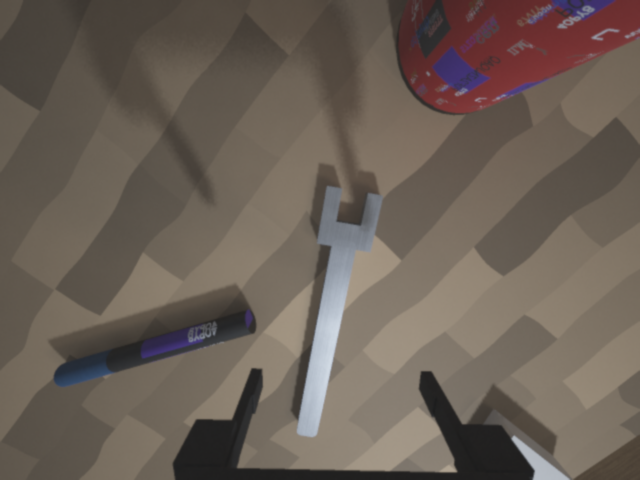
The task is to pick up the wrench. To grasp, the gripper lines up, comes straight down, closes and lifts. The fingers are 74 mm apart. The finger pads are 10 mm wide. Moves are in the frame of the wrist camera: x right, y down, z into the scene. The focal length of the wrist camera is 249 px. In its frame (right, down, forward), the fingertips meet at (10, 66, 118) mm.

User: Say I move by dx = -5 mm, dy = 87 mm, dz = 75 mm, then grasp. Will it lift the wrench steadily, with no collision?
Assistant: No
